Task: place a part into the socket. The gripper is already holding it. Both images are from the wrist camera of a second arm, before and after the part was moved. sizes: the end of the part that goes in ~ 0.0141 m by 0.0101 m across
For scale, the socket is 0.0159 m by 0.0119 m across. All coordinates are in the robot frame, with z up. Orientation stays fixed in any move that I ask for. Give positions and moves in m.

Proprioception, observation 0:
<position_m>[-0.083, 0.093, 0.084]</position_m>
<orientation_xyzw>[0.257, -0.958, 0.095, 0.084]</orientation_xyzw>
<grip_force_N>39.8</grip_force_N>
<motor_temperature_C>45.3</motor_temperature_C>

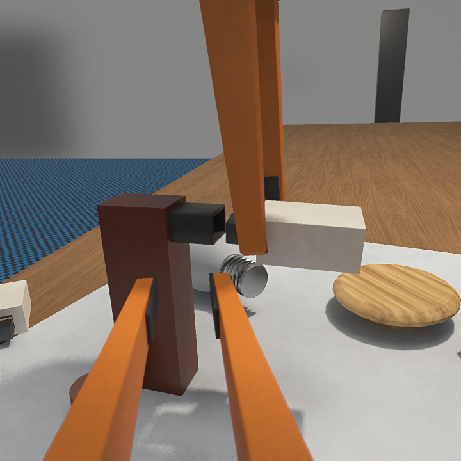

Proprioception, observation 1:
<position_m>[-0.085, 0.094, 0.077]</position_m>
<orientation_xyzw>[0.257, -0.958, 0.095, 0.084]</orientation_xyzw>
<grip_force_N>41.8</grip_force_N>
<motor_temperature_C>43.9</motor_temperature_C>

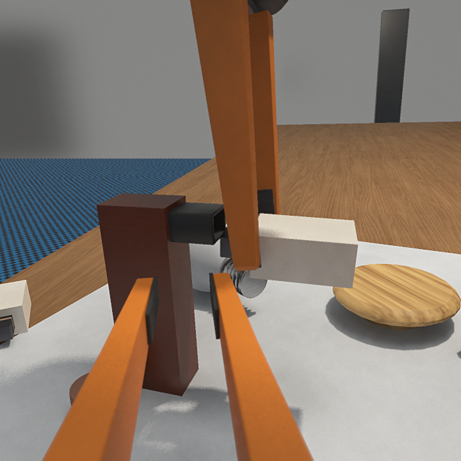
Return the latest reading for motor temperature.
43.9 C
